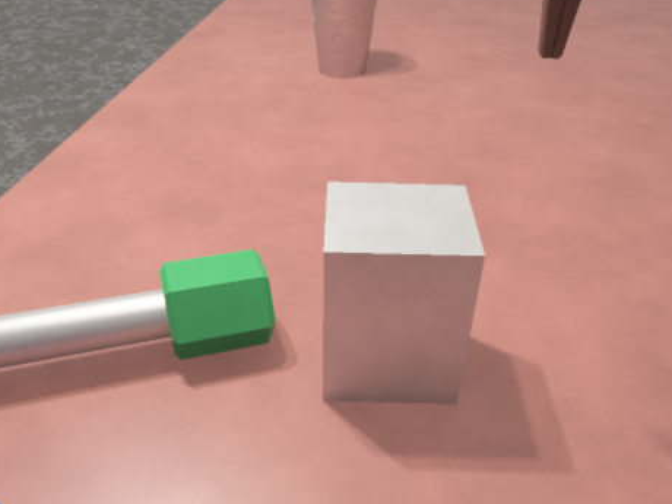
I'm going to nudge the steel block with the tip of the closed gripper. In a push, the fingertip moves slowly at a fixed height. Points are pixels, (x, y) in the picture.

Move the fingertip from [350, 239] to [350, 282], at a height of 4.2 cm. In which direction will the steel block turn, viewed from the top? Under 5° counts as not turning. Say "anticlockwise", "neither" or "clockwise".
anticlockwise
